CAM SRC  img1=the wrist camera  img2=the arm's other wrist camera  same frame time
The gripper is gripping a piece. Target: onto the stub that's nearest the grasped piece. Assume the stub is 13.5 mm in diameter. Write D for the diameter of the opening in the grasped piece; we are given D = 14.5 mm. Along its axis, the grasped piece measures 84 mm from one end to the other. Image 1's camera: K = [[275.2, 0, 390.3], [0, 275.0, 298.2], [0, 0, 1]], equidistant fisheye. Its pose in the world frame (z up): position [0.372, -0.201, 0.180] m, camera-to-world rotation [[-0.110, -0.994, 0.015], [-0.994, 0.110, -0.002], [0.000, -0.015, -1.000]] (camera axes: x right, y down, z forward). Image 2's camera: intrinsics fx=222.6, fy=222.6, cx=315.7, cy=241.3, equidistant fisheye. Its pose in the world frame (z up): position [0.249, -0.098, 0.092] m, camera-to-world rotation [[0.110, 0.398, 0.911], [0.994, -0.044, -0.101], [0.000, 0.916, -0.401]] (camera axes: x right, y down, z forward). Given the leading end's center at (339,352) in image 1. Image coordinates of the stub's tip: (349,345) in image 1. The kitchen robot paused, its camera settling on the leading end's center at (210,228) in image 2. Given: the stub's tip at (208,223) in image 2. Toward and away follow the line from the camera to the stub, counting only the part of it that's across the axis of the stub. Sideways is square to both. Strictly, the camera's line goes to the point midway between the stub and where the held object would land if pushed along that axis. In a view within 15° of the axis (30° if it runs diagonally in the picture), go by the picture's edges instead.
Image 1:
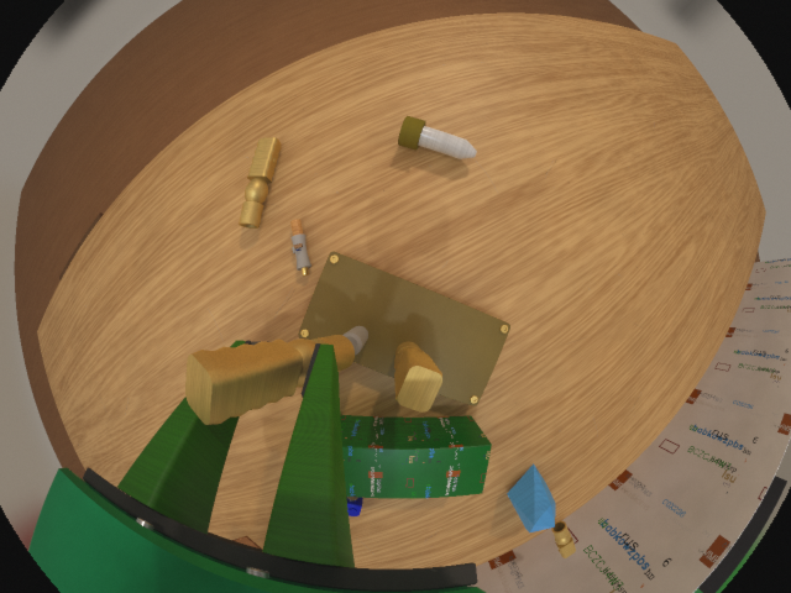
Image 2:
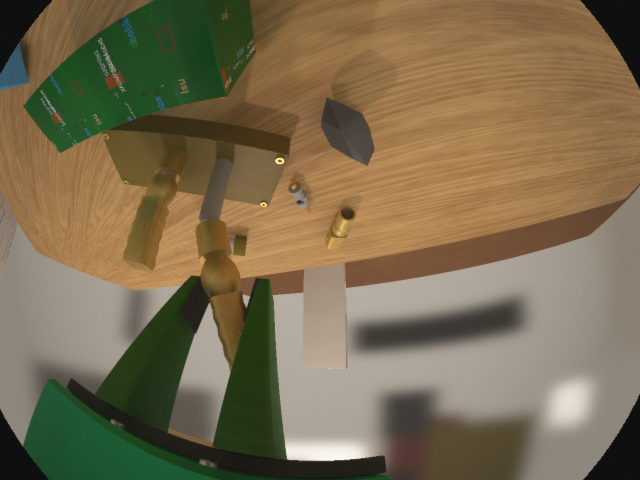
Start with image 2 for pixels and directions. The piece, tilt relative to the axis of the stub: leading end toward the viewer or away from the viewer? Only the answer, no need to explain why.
Away
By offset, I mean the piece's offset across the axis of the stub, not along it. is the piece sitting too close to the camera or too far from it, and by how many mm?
too close to the camera, 5.0 mm
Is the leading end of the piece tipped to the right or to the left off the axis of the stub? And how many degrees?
Left, 18°
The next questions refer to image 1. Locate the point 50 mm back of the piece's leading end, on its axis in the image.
(272,371)
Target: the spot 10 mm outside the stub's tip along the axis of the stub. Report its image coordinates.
(346,348)
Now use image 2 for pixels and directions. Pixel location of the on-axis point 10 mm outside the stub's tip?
(204,237)
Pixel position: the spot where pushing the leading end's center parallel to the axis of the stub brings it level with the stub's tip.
(212,220)
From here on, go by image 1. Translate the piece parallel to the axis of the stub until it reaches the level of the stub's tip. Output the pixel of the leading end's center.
(341,350)
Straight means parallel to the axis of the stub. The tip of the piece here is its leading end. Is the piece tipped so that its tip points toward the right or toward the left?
Its tip points toward the right.
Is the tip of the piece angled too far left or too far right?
Too far right
